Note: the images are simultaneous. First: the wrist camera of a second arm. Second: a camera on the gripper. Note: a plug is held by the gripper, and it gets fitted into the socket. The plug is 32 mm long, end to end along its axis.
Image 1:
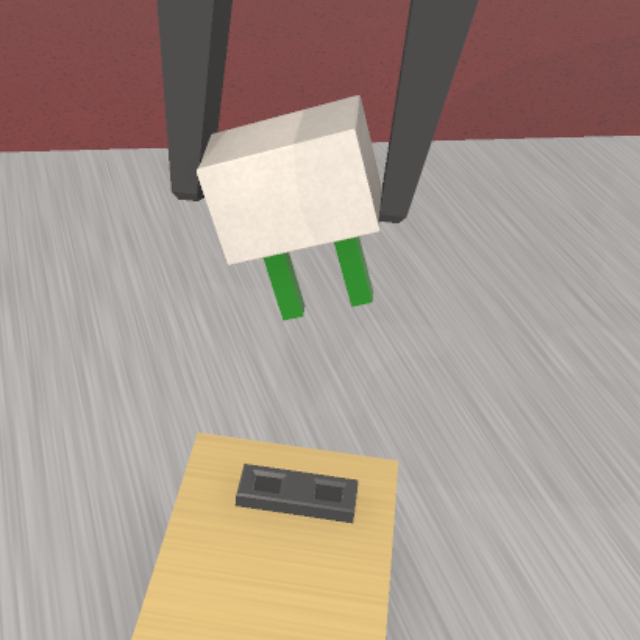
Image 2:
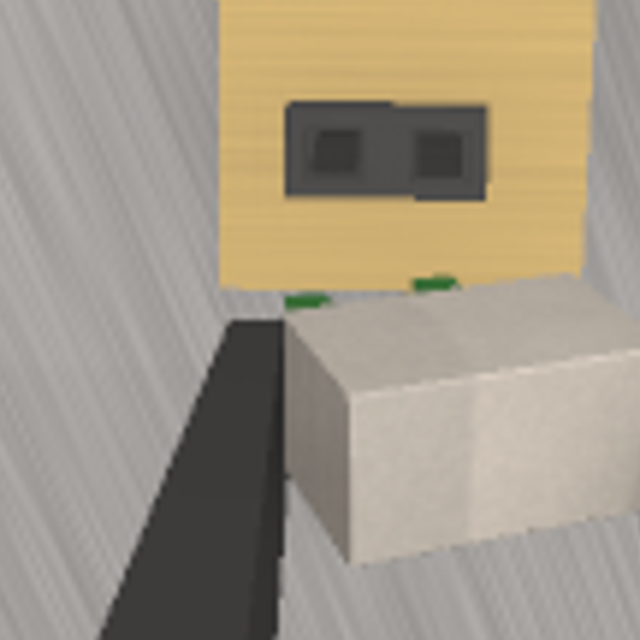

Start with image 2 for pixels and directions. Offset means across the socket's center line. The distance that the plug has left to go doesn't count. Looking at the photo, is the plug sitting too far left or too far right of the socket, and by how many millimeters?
Too far left, 1 mm
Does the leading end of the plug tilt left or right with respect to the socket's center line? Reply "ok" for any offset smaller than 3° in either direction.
Left
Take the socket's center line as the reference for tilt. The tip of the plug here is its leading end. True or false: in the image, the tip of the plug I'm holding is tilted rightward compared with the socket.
False
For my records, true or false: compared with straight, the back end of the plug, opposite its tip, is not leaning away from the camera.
True
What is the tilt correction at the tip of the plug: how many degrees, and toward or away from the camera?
6° toward the camera
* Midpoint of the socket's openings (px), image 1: x=298, y=486
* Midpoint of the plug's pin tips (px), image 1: x=327, y=306
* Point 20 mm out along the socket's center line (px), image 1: x=310, y=398
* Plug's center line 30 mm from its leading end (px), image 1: x=281, y=143
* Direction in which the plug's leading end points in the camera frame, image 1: [0.33, 0.73, 0.60]
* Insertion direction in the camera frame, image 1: [-0.03, 0.78, 0.63]
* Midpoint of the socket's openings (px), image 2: x=387, y=156
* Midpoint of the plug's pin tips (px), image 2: x=369, y=304
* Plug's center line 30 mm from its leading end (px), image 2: x=503, y=444
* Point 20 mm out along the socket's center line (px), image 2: x=383, y=227
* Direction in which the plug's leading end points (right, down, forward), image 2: [-0.37, -0.18, 0.91]
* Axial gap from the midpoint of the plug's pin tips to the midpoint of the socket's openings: 0.039 m
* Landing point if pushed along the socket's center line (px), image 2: x=378, y=150
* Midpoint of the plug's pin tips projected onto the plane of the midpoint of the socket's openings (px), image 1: x=302, y=488
